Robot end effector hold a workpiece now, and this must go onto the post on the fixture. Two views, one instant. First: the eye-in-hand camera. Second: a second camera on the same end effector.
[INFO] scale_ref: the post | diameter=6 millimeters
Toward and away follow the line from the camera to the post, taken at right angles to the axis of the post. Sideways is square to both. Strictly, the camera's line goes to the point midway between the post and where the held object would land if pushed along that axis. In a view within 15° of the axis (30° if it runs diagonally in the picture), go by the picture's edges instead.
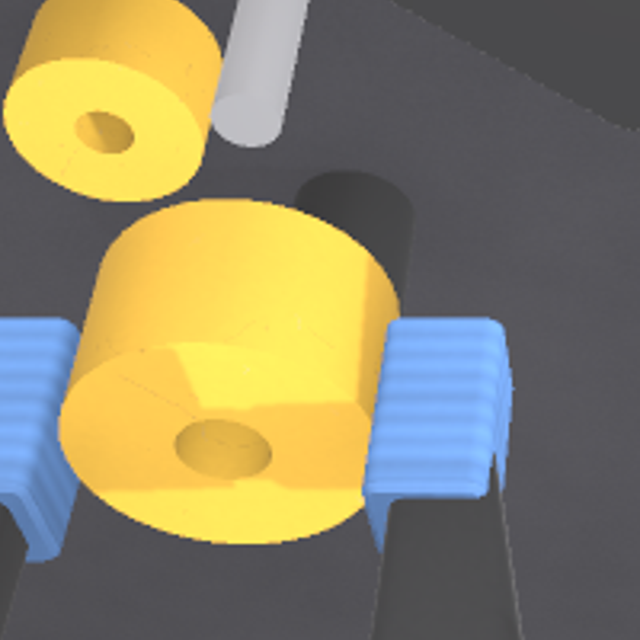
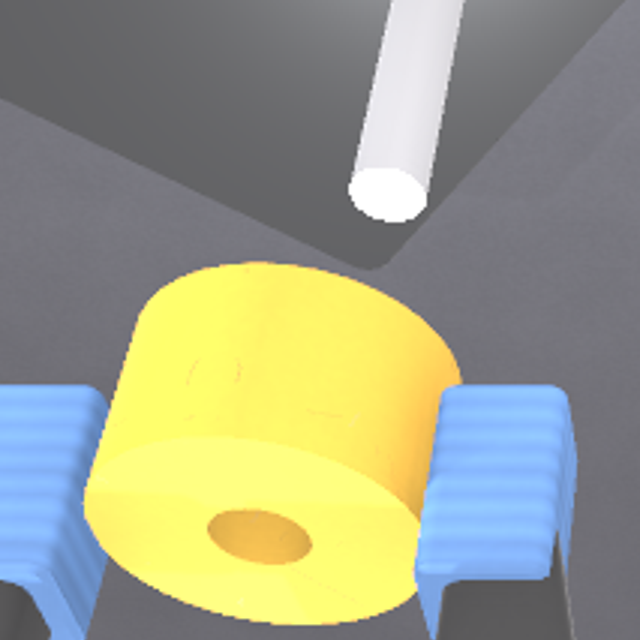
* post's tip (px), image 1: (245, 121)
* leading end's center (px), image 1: (251, 305)
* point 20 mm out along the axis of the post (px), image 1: (206, 291)
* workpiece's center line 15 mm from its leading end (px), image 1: (223, 448)
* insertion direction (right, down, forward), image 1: [-0.01, -0.77, 0.64]
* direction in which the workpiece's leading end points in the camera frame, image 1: [-0.04, -0.75, 0.66]
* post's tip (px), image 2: (388, 194)
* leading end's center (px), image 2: (301, 366)
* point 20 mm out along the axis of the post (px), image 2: (348, 386)
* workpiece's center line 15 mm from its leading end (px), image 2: (260, 536)
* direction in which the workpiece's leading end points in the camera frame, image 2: [0.04, -0.81, 0.58]
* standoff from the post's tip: 19.7 mm
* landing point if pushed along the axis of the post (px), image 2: (344, 176)
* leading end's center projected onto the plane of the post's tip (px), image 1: (286, 137)
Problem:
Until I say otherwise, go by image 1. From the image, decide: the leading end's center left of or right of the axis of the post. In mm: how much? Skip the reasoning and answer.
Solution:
right, 3.6 mm
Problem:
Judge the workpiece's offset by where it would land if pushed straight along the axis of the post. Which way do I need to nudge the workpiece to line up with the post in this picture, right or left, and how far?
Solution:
Left, 3.6 mm
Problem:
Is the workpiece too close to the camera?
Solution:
No.
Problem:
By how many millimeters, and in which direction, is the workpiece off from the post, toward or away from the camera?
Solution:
0.8 mm away from the camera
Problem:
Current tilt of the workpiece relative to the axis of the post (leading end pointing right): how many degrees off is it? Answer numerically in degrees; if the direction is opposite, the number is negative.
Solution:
-1
